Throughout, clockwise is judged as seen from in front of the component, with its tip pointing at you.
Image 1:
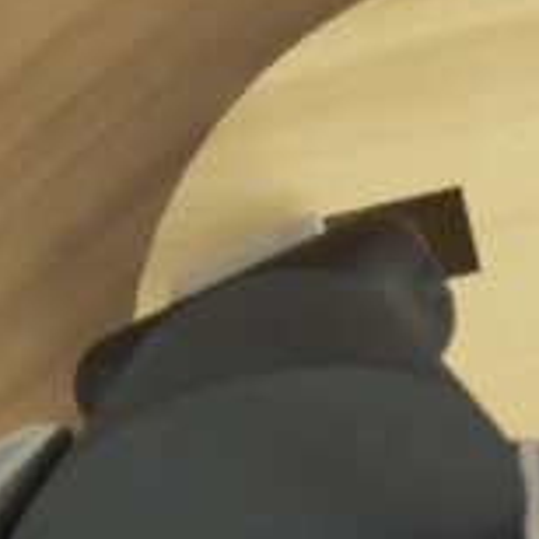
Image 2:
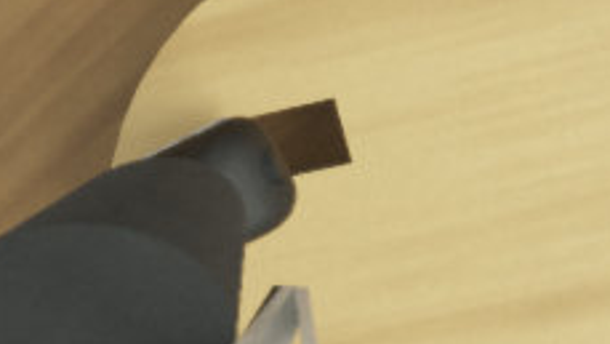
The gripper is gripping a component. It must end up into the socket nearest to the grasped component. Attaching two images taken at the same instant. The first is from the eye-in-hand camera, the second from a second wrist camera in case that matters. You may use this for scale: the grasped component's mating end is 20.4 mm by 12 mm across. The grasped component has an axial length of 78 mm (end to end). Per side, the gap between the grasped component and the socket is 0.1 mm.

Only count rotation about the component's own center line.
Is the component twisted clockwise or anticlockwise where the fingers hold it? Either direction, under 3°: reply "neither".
clockwise
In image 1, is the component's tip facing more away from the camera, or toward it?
away
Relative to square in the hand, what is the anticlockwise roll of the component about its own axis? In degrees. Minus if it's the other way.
-25
